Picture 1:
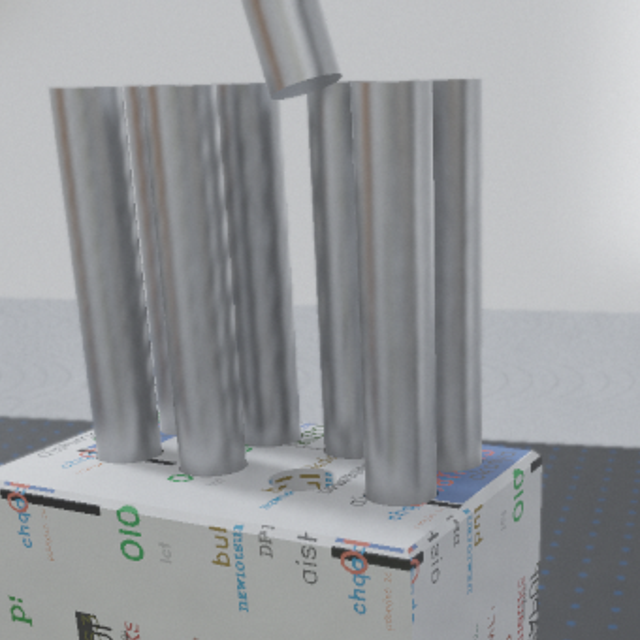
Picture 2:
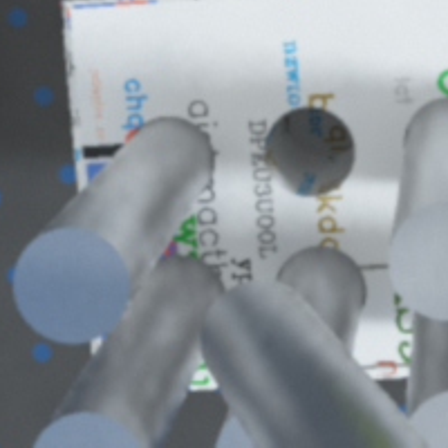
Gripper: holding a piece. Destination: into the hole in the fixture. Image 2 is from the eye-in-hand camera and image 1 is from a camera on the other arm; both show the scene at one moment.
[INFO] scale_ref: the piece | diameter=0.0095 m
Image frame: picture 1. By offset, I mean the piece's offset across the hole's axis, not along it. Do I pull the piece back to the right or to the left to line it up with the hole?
left

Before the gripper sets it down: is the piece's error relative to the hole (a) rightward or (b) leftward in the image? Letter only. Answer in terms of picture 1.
a

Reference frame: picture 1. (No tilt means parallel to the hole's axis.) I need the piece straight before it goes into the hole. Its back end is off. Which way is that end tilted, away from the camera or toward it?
Away from the camera.

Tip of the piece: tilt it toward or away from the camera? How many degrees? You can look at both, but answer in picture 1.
Away, 11°

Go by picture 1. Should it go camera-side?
Yes.

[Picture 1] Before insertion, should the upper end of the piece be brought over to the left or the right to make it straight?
right
